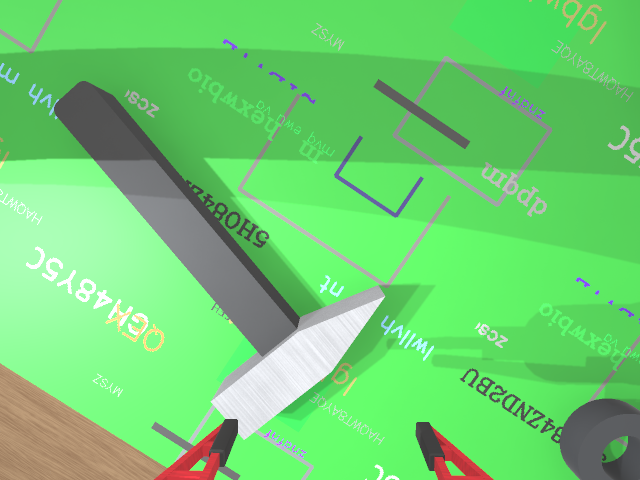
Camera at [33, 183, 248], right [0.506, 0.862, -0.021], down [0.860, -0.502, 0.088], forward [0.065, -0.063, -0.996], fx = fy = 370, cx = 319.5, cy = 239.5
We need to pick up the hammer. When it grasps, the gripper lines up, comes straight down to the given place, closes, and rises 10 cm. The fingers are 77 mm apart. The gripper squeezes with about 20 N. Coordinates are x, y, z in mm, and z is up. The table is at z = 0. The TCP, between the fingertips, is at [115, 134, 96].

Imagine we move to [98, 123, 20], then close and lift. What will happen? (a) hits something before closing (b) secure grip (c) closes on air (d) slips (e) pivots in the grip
d
